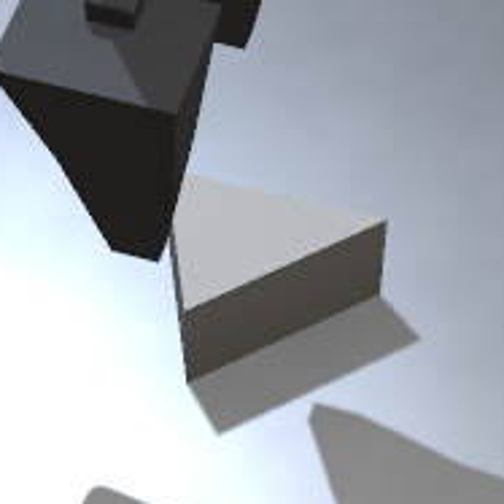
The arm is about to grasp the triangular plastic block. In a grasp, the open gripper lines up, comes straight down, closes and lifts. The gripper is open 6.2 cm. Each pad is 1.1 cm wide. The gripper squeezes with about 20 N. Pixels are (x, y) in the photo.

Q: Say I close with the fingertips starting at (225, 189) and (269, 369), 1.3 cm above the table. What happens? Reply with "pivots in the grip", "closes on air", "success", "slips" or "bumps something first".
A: success
